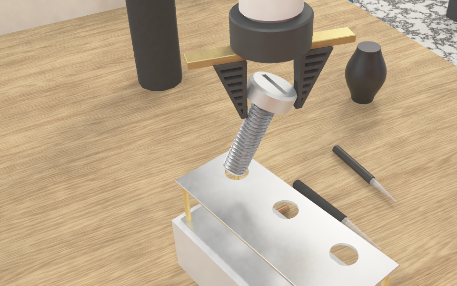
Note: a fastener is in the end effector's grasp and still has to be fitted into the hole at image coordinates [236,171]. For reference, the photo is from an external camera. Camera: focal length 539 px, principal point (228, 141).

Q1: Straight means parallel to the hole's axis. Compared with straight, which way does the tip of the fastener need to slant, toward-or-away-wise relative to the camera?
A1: Away from the camera
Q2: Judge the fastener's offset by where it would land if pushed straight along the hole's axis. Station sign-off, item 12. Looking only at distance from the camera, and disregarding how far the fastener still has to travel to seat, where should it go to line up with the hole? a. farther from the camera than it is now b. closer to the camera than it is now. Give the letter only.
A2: a
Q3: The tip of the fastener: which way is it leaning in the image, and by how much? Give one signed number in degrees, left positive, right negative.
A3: 24°
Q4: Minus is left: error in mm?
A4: -2 mm
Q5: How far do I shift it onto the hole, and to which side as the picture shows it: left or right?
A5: 2 mm to the right
